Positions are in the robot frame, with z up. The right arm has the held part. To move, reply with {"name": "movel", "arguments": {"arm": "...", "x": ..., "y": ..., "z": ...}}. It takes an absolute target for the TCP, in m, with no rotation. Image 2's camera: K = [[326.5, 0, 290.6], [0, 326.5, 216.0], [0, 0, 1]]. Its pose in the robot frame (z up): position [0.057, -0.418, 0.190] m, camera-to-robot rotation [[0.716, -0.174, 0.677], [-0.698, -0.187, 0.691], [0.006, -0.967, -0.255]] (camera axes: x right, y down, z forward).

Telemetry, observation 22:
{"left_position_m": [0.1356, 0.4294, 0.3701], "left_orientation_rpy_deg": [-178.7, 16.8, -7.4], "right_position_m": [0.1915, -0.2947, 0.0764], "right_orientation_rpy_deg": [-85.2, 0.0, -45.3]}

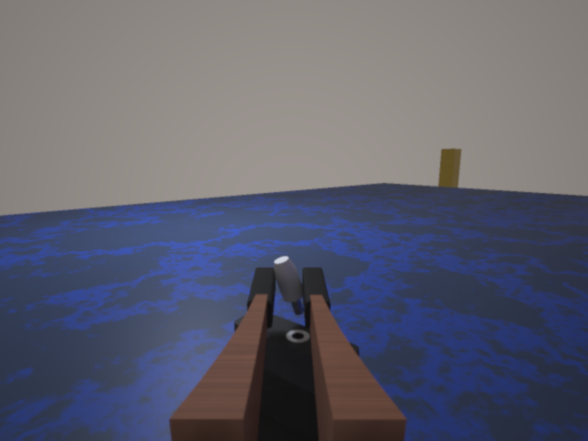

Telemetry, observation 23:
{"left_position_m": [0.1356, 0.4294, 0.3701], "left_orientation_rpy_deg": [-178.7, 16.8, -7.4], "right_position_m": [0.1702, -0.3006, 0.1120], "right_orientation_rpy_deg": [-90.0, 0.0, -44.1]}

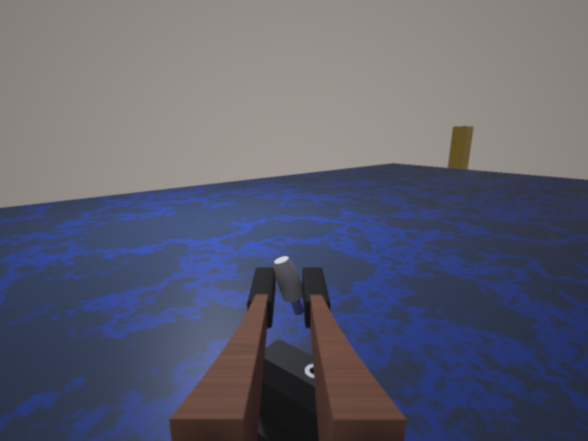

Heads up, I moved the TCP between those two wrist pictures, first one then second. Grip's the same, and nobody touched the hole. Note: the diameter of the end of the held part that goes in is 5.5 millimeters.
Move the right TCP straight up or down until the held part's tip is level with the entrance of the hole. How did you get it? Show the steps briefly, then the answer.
Now at [0.1702, -0.3006, 0.1120]
Move by [0.0000, 0.0000, -0.0375]
x: 0.1702 + 0.0000 = 0.1702
y: -0.3006 + 0.0000 = -0.3006
z: 0.1120 - 0.0375 = 0.0745
Final answer: {"name": "movel", "arguments": {"arm": "right", "x": 0.1702, "y": -0.3006, "z": 0.0745}}
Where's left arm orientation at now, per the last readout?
[-178.7, 16.8, -7.4]
